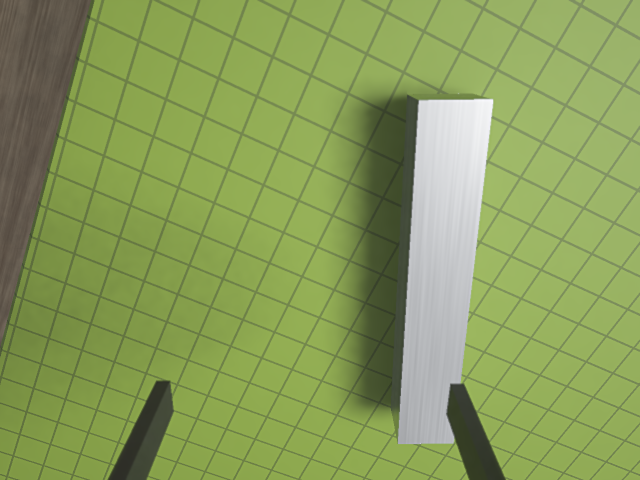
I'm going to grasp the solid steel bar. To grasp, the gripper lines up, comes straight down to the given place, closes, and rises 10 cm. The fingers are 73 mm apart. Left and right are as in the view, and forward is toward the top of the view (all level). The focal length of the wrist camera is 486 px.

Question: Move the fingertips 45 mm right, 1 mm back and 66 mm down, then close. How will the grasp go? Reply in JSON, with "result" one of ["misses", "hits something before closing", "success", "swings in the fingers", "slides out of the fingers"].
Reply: {"result": "success"}

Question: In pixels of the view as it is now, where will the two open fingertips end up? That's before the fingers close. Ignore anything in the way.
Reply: (335, 285) and (521, 287)

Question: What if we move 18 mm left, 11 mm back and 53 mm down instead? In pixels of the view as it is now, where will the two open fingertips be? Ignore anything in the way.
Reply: (166, 325) and (361, 327)

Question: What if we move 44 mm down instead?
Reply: (208, 310) and (416, 313)

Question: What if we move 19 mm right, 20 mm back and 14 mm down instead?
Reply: (254, 418) and (491, 420)
